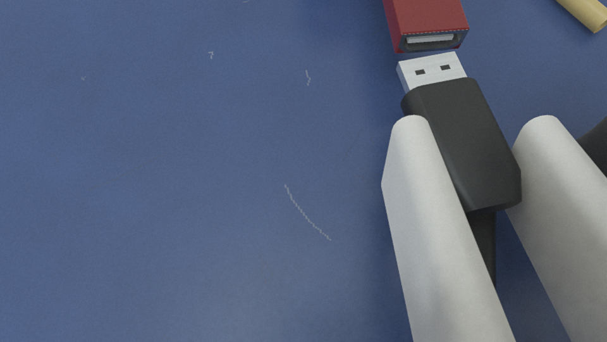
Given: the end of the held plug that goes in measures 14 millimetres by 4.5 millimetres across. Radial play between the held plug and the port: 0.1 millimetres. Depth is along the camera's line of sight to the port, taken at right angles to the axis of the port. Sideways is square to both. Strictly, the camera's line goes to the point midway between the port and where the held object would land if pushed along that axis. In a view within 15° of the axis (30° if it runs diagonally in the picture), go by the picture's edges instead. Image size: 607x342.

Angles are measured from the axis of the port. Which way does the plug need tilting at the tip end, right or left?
Right
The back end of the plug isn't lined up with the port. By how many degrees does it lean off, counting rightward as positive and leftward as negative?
+7°
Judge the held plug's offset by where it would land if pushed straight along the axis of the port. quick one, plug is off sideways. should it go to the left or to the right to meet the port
to the right
